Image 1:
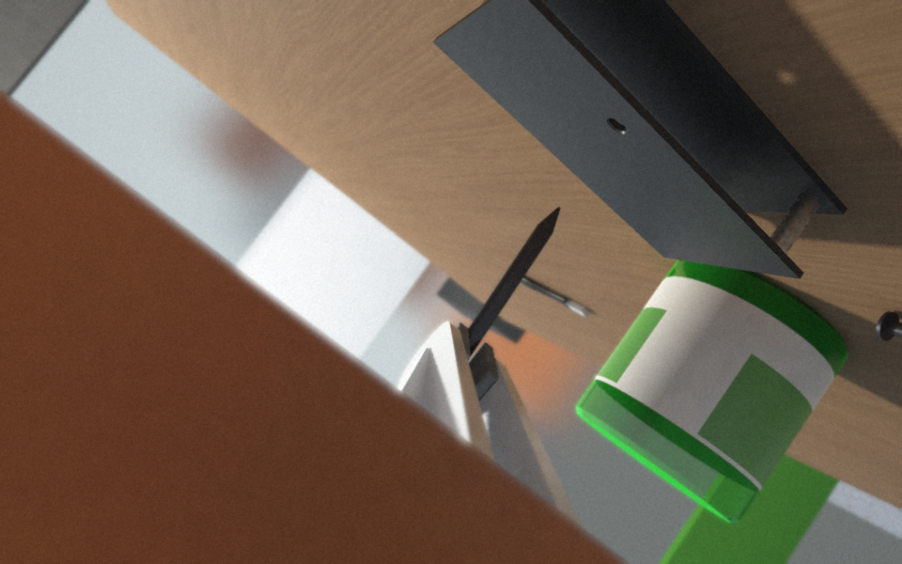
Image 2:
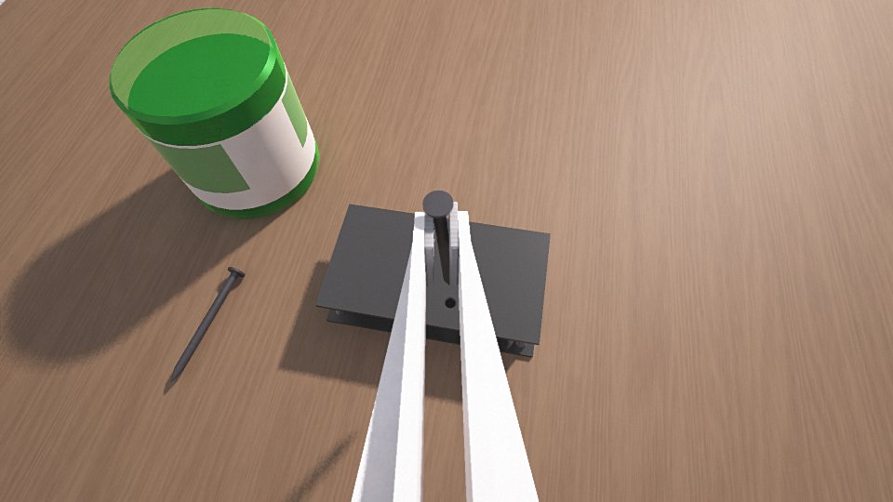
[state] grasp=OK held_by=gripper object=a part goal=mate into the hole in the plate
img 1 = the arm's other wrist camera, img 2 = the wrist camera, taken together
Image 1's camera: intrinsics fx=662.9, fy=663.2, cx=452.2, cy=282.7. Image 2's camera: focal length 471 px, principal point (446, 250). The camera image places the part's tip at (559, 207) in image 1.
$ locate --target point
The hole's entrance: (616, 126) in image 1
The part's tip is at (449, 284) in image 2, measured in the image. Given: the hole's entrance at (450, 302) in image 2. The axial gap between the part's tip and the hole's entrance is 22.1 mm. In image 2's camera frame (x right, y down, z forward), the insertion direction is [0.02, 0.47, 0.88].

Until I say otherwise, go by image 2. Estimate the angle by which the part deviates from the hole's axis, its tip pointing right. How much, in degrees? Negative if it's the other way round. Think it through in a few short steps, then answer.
Tip at (449, 284)
50 mm back along its center line: (438, 209)
If it were straight, that would be at (445, 209)
The difference has a component of 7.1 px left
At about 3.75 px/mm, that's 7.1 / 3.75 = 1.9 mm
Its back end leans asin(1.9 / 50) = 2° that way, so its tip points right
Answer: 2
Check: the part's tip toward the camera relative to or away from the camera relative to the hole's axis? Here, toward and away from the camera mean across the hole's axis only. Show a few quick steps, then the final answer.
Image 2: tip at (449, 284), hole at (450, 302)
Image 1: tip at (559, 207), hole at (616, 126)
Let g be the gap along the axis, d the offset away from image 2's camera, and s the offset to the right in image 2
s ≈ 0.0 mm
In image 2 it looks 6.6 mm out along the axis: 0.37 g + 0.93 d = 6.6
In image 1 it looks 19.6 mm out along the axis: 0.92 g + 0.39 d - 0.07 s = 19.6
Solving: g = 22.0 mm, d = -1.7 mm
Answer: toward
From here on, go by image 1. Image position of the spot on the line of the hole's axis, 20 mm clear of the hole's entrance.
(562, 200)
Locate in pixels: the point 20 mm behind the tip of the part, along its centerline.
(506, 287)
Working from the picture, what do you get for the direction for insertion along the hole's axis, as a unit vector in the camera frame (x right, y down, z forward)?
[0.59, -0.80, 0.09]
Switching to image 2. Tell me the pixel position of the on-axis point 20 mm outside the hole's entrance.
(449, 282)
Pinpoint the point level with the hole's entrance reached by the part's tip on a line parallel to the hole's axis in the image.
(450, 306)
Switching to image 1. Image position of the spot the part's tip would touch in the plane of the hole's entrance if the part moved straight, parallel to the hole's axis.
(619, 124)
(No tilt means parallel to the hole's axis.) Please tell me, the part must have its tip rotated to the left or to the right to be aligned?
To the right.
